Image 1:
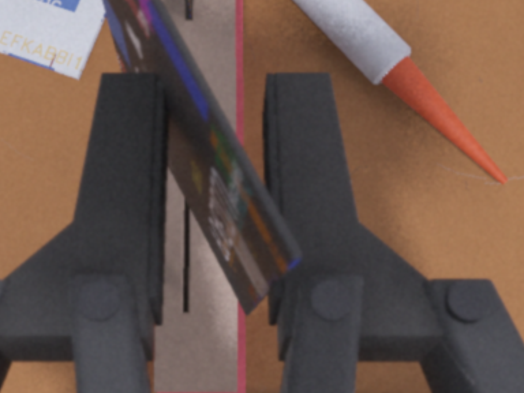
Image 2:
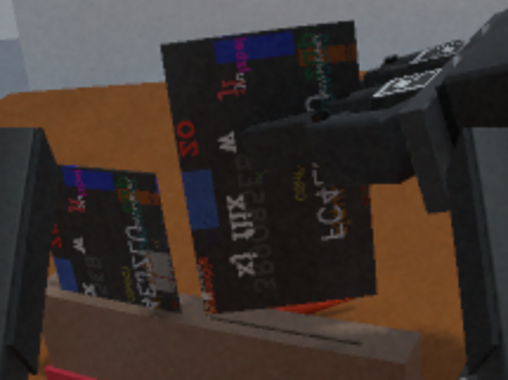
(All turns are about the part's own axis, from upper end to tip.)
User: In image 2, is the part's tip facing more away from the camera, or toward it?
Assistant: away
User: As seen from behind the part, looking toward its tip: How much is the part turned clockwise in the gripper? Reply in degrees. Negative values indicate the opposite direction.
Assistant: -28
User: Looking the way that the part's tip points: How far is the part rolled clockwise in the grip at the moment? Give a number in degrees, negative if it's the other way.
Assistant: -28
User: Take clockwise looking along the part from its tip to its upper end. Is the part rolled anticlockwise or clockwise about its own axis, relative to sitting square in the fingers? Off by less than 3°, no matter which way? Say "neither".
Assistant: clockwise
